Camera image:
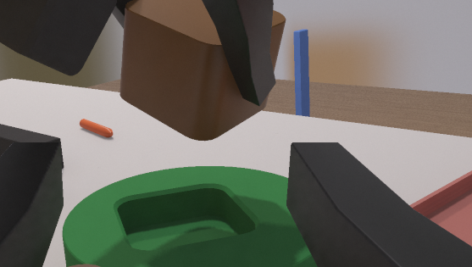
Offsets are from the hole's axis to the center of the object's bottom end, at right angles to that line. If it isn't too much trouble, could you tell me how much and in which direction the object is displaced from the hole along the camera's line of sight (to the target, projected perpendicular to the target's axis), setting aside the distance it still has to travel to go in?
16.1 mm away from the camera

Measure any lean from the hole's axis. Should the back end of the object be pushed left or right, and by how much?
Left, 10°

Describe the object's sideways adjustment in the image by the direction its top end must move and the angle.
Left, 10°

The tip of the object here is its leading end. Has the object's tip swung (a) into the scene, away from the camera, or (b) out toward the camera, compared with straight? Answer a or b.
a

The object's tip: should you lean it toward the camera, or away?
toward

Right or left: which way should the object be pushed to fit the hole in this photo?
It should be pushed to the left.

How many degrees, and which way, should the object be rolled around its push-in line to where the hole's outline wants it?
35° clockwise.

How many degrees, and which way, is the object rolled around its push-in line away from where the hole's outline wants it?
35° counterclockwise.
